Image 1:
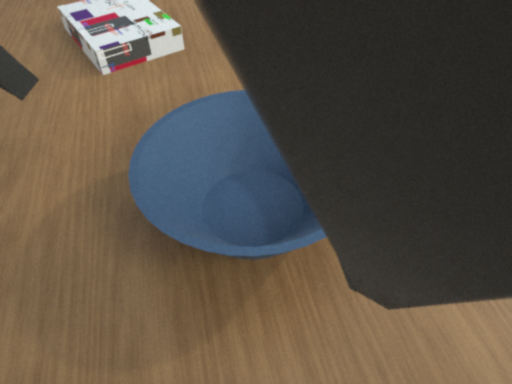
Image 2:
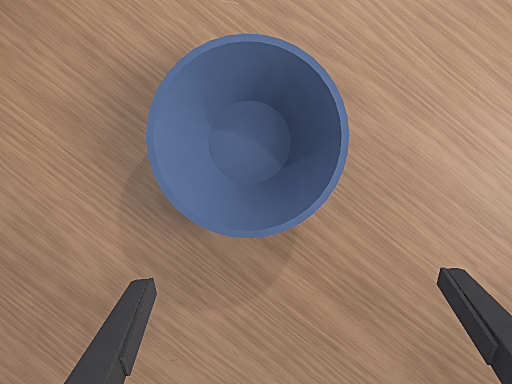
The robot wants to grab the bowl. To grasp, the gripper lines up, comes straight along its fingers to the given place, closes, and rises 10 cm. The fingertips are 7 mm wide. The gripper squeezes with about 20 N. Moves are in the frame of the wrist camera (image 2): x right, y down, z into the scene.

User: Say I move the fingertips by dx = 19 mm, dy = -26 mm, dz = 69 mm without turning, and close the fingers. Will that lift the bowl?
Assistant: No.
